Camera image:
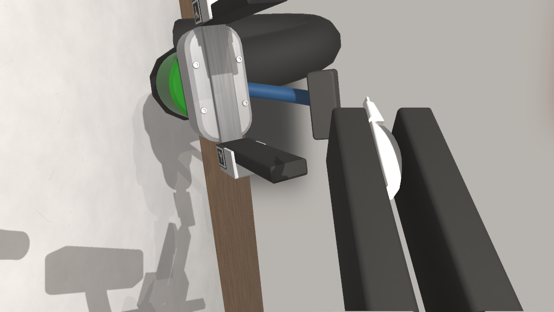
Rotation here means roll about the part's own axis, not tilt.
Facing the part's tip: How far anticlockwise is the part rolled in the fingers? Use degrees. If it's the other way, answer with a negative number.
18
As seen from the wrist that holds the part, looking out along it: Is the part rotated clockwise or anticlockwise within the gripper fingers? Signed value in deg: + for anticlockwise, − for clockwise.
-18
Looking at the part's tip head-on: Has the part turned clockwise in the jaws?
no
